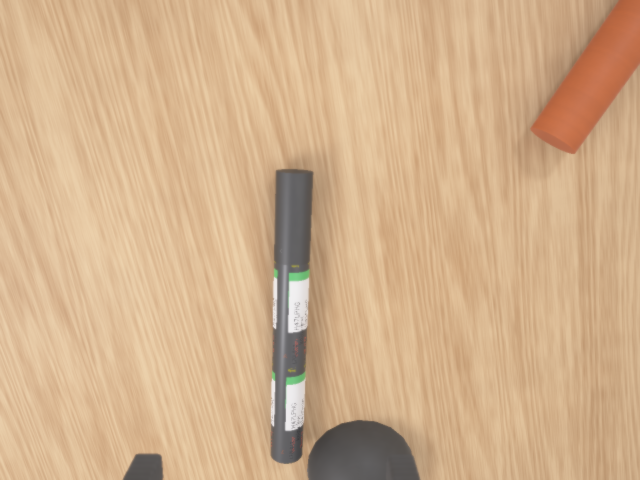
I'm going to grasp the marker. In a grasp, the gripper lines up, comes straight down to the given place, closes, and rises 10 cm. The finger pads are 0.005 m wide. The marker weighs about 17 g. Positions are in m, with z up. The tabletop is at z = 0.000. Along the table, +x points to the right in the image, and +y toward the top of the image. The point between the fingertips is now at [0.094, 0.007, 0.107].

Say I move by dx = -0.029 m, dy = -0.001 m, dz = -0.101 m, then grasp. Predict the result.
A finger hits the marker on the way in.

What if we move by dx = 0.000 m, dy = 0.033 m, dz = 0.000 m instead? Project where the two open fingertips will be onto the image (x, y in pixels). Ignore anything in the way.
[153, 355] and [390, 357]
